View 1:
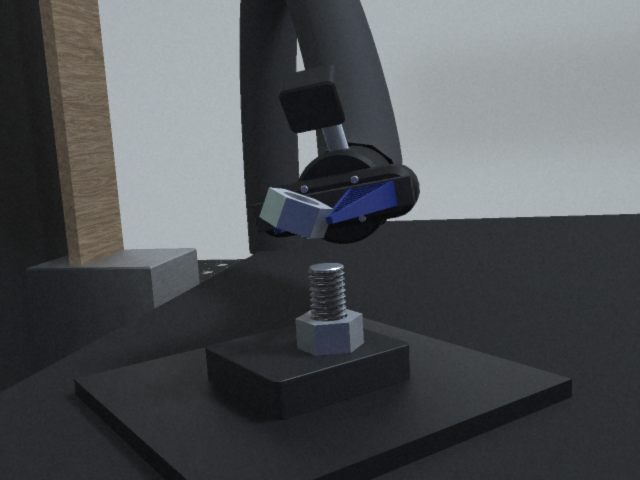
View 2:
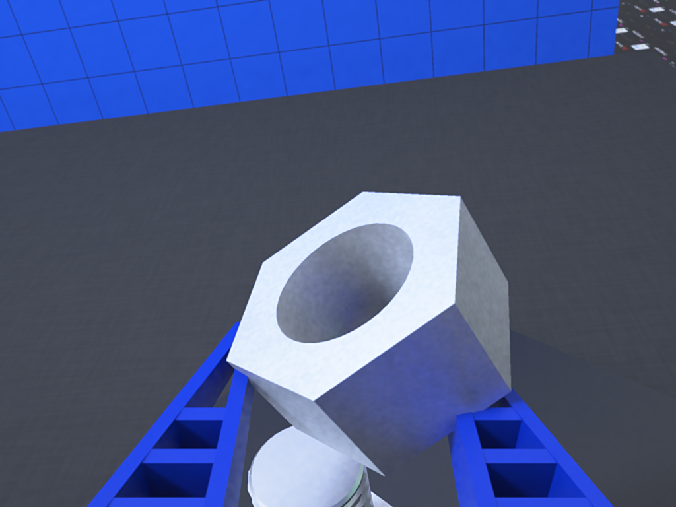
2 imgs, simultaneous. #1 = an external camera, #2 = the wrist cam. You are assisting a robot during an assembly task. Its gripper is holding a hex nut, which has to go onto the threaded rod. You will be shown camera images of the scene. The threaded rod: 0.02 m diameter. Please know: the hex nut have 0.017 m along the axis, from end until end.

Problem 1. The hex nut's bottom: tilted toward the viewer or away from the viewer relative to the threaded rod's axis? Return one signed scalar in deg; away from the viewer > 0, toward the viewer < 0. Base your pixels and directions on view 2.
1
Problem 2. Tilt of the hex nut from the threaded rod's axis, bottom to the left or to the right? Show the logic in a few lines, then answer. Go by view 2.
Bottom at (401, 357)
10 mm back along its center line: (368, 313)
If it were straight, that would be at (395, 303)
The difference has a component of 28.7 px to the left
At about 7.4 px/mm, that's 28.7 / 7.4 = 3.9 mm
Its back end leans asin(3.9 / 10) = 23° that way, so its bottom points to the right
=> right
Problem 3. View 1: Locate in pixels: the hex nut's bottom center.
(291, 227)
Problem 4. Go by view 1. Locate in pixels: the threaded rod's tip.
(325, 266)
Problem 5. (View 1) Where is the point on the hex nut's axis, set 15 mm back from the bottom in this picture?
(300, 201)
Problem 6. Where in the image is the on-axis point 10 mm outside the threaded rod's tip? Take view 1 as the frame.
(324, 247)
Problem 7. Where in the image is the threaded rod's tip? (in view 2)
(305, 466)
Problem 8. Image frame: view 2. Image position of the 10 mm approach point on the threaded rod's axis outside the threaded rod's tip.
(294, 425)
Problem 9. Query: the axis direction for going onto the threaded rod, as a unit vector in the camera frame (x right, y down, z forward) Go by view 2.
[0.14, 0.82, 0.55]
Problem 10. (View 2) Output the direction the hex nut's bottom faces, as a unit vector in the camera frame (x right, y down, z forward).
[0.51, 0.68, 0.53]
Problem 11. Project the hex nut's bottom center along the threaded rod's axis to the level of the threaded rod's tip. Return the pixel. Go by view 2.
(413, 454)
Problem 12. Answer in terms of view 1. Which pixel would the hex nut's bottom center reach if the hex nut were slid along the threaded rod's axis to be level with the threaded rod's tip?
(294, 266)
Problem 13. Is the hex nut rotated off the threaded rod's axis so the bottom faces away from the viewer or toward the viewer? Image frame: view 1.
away
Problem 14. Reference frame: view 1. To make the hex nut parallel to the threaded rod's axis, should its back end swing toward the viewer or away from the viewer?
away
